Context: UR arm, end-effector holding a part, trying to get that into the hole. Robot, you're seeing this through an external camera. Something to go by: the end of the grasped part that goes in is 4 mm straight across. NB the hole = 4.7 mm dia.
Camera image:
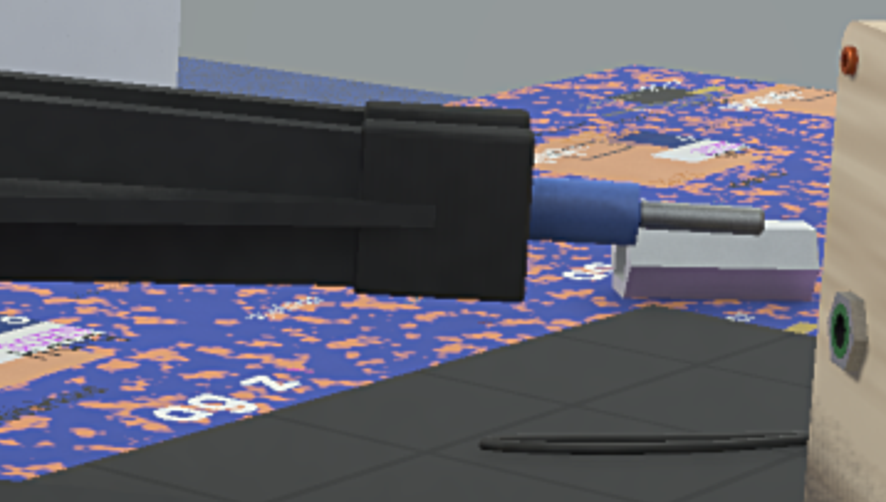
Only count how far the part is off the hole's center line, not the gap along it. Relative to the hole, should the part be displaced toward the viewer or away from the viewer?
Toward the viewer
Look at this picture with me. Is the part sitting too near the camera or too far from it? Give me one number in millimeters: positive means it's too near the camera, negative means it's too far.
-25.5 mm
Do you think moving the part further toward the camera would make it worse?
No
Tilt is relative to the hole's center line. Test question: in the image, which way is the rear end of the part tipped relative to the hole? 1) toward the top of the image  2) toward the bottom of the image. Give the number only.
1
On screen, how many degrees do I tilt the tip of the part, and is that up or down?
2°, up
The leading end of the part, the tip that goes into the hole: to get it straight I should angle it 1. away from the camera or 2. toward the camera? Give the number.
1
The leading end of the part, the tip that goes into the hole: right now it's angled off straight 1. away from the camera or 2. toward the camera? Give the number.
2
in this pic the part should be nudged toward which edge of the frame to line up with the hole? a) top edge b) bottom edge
b
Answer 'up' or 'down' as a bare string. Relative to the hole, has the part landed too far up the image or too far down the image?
up
